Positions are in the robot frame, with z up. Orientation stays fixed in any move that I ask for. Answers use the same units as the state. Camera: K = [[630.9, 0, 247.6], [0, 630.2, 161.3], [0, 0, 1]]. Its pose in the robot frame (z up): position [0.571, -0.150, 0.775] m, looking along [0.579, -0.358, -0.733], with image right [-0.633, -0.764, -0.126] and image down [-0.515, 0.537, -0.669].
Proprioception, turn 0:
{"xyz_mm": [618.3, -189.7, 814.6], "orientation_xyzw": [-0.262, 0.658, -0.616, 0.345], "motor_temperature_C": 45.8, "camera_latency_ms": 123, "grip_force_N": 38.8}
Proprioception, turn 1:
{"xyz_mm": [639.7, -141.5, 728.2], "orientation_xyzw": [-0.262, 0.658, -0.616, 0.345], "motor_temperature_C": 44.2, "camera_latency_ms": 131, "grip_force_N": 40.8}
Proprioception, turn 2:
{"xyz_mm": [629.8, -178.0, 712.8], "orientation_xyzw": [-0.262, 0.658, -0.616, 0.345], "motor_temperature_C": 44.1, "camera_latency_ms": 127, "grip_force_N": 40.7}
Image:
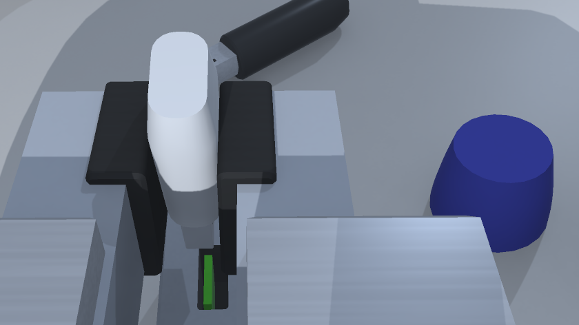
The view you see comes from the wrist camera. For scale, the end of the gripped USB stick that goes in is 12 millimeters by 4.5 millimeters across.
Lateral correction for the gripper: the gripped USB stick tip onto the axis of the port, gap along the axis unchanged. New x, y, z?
[623.4, -175.2, 712.6]

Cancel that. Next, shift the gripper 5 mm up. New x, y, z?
[629.8, -178.0, 717.8]

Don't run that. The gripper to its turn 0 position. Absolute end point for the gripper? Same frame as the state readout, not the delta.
[618.3, -189.7, 814.6]
